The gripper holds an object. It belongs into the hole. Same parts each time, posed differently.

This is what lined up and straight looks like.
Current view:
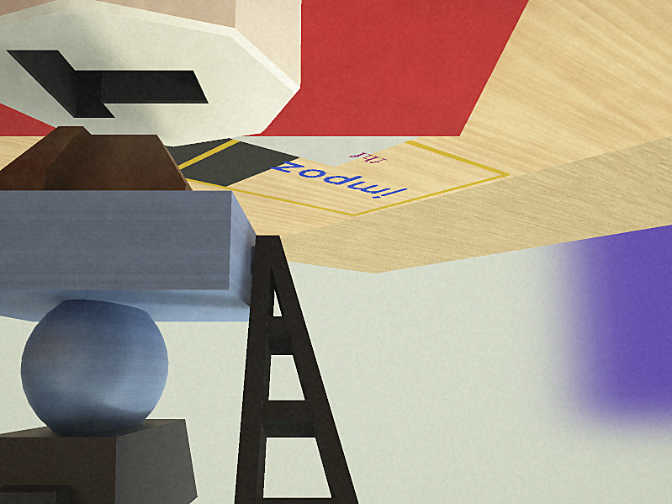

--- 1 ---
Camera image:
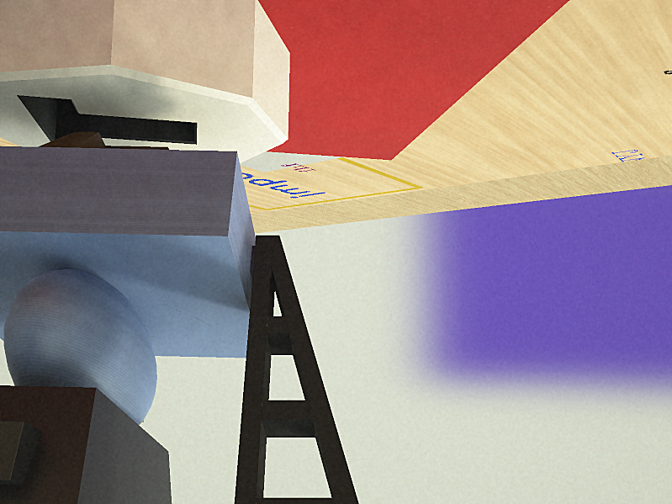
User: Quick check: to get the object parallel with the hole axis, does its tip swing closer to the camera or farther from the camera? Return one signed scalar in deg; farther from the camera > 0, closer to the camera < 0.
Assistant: -19
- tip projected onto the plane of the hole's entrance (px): [132, 129]
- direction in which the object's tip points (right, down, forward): [0.02, -0.89, 0.46]
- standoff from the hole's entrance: 6.2 mm

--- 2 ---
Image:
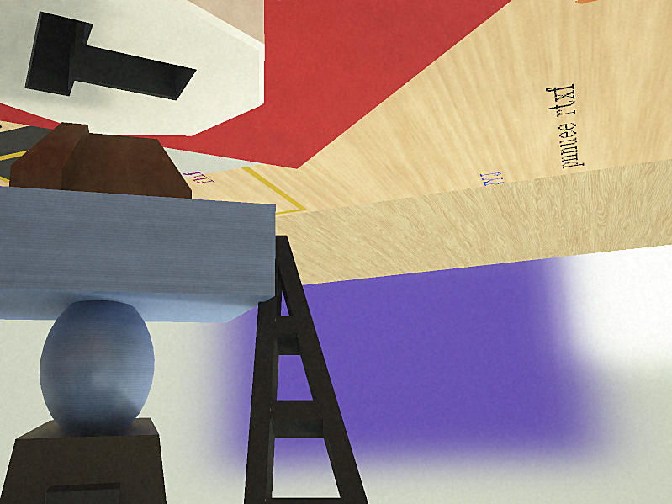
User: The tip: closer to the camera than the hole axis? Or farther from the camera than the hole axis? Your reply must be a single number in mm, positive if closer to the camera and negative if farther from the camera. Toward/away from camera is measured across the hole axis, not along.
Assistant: 6.0
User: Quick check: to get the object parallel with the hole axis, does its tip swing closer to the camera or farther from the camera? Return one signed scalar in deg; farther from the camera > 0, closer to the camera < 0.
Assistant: 4
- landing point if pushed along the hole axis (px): [116, 56]
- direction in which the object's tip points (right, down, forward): [-0.01, -0.98, 0.18]
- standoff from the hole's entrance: 19.2 mm

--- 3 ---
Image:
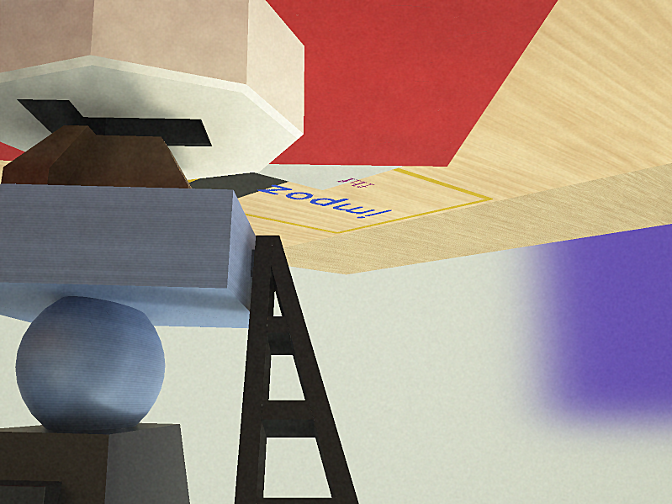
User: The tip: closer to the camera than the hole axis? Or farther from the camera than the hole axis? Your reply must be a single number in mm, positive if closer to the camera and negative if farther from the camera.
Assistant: 2.7
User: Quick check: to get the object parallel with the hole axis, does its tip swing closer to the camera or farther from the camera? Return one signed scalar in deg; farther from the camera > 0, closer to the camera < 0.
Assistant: -1
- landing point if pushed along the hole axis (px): [124, 127]
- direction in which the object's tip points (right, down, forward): [0.03, -0.98, 0.22]
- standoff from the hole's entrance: 3.4 mm

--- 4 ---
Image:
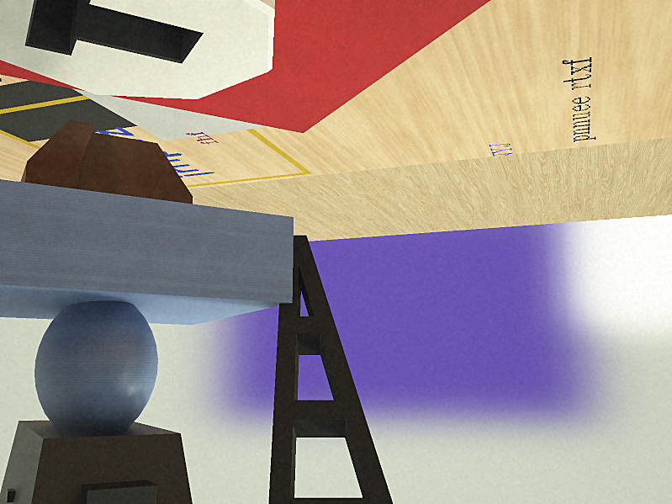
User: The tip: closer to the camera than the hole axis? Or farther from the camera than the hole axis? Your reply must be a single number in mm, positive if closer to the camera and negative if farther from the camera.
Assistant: 0.0
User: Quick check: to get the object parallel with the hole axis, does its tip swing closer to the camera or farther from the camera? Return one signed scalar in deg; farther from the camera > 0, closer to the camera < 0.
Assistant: 0
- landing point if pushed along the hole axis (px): [116, 30]
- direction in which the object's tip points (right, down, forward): [0.00, -0.98, 0.18]
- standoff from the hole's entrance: 24.3 mm

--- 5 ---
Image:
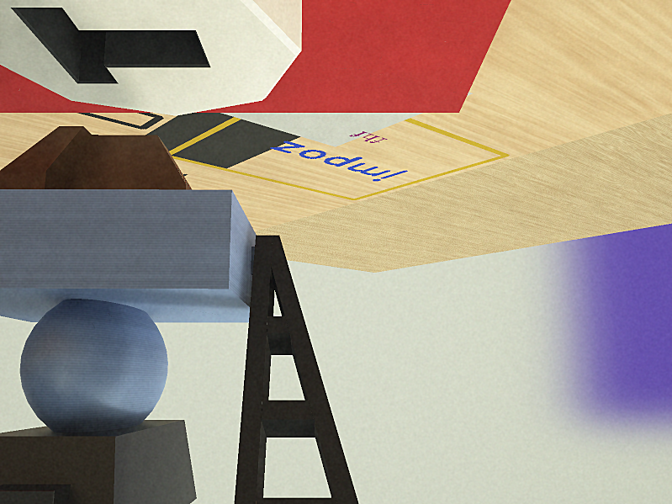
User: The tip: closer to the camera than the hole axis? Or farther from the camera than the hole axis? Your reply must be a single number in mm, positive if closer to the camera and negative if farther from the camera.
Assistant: -0.1
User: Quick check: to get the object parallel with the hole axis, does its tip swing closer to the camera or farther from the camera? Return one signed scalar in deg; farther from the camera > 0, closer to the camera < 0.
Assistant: 0
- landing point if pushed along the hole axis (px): [125, 50]
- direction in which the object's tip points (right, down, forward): [0.00, -0.98, 0.19]
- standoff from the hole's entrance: 20.1 mm
